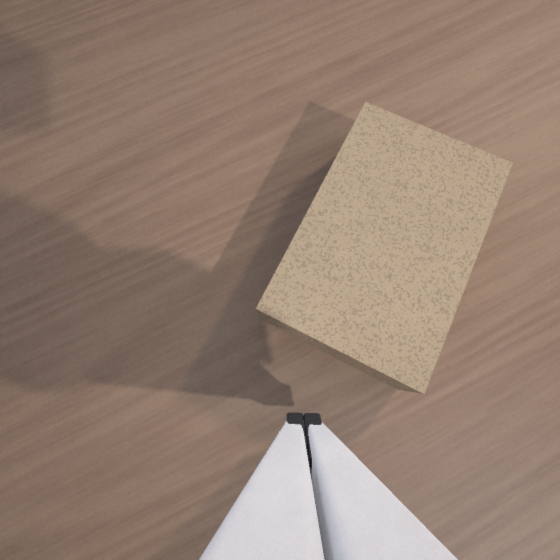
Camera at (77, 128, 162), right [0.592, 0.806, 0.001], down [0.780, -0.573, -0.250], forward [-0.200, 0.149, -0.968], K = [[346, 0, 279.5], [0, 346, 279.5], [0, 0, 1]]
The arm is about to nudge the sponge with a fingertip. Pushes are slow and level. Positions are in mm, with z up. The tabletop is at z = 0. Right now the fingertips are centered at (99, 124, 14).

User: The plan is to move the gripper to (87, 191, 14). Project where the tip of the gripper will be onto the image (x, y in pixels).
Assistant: (408, 300)

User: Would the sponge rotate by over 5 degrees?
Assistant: Yes.
